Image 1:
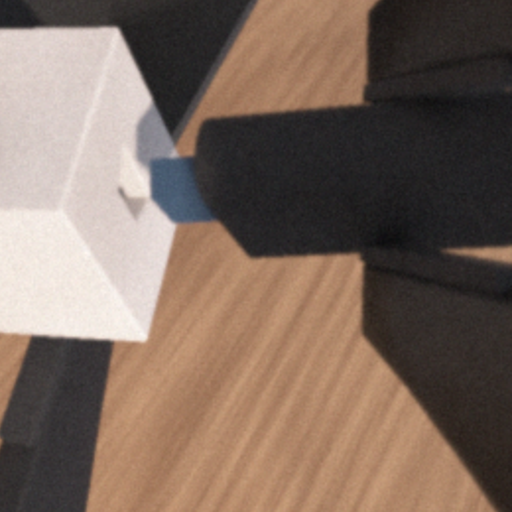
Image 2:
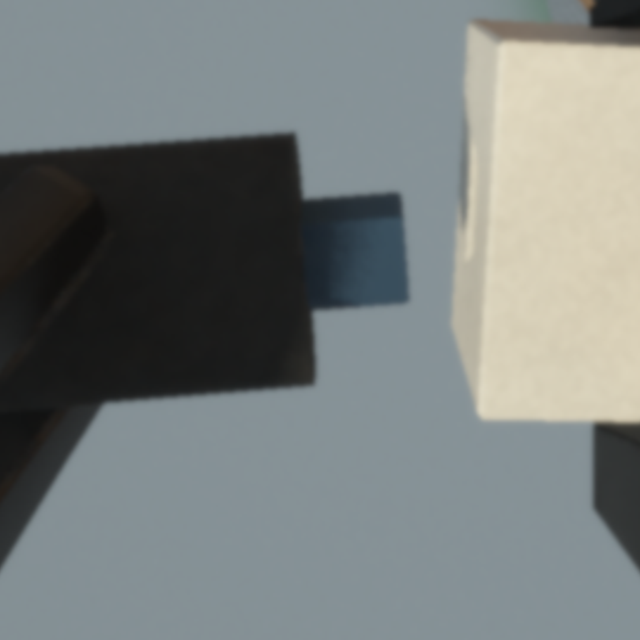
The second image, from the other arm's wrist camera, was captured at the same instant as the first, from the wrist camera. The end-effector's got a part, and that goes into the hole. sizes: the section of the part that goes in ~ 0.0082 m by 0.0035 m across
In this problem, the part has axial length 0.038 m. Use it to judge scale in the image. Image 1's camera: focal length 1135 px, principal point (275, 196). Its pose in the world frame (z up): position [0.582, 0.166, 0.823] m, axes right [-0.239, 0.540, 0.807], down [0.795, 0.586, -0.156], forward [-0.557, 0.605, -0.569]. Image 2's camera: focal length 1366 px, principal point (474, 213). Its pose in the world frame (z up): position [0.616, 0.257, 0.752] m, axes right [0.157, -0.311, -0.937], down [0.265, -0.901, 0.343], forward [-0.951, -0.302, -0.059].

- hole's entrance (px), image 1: (133, 189)
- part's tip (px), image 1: (164, 195)
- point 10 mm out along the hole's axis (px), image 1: (227, 191)
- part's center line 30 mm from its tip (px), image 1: (471, 175)
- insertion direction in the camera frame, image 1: [-0.96, -0.03, 0.27]
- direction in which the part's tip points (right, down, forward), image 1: [-0.94, 0.06, 0.35]
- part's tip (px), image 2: (406, 251)
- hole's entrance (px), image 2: (472, 205)
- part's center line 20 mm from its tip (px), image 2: (122, 273)
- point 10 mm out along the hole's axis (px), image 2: (334, 201)
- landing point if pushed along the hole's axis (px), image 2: (473, 253)
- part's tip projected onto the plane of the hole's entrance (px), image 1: (117, 194)
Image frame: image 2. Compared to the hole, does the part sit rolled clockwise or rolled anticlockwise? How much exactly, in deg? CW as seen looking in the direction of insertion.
anticlockwise, 5.3°
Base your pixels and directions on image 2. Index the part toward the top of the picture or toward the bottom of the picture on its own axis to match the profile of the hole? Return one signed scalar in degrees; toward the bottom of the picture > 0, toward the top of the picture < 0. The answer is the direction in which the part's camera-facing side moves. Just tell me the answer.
5.3
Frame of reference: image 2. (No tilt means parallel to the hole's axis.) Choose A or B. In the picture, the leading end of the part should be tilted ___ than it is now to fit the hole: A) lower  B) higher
A
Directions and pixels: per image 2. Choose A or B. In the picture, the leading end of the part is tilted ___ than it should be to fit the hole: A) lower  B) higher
B
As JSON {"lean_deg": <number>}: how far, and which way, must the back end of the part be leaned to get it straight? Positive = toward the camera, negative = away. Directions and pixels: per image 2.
{"lean_deg": 2.9}
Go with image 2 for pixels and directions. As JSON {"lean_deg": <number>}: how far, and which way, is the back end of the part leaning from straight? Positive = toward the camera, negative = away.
{"lean_deg": -2.9}
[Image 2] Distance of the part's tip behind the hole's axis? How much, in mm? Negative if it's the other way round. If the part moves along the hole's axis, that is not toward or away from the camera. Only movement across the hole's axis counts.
-2
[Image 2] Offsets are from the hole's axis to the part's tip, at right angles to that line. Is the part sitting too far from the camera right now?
No
